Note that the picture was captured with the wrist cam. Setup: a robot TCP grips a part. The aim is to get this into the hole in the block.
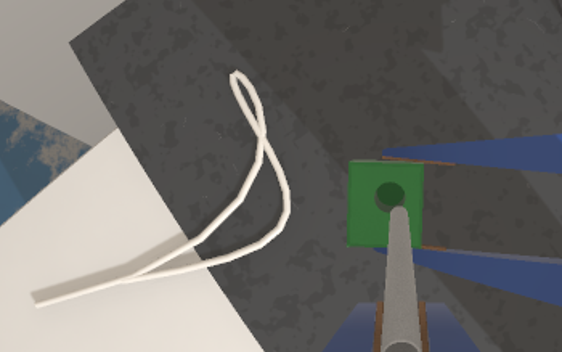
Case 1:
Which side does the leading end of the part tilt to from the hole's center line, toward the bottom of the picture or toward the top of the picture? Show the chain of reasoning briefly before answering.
Leading end at (399, 214)
50 mm back along its center line: (399, 241)
If it were straight, that would be at (399, 234)
The difference has a component of 7.2 px toward the bottom of the picture
At about 3.65 px/mm, that's 7.2 / 3.65 = 2.0 mm
Its rear end leans asin(2.0 / 50) = 2° that way, so its leading end points toward the top of the picture
Final answer: up
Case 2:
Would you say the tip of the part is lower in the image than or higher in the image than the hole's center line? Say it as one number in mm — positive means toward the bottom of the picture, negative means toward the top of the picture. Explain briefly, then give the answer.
Leading end at (399, 214), hole at (389, 197)
Gap along the axis ≈ 21.0 mm
Pushed straight in, it lands at (399, 209)
Its miss has a component of 11.5 px toward the bottom of the picture
Scale that way ≈ 2.69 px/mm
Offset = 11.5 / 2.69 = 4.3 mm
Final answer: +4.3
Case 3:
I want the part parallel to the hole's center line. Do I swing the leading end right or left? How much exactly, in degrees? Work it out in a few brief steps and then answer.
Leading end at (399, 214)
50 mm back along its center line: (399, 241)
If it were straight, that would be at (399, 234)
The difference has a component of 0.3 px right
At about 3.69 px/mm, that's 0.3 / 3.69 = 0.1 mm
Its rear end leans asin(0.1 / 50) = 0° that way
Final answer: 0 degrees
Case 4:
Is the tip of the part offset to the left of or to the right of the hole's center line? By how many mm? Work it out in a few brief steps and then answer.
Leading end at (399, 214), hole at (389, 197)
Gap along the axis ≈ 21.0 mm
Pushed straight in, it lands at (399, 209)
Its miss has a component of 9.1 px right
Scale that way ≈ 2.7 px/mm
Offset = 9.1 / 2.7 = 3.4 mm
Final answer: right, 3.4 mm
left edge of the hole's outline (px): (374, 197)
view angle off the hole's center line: 5 degrees
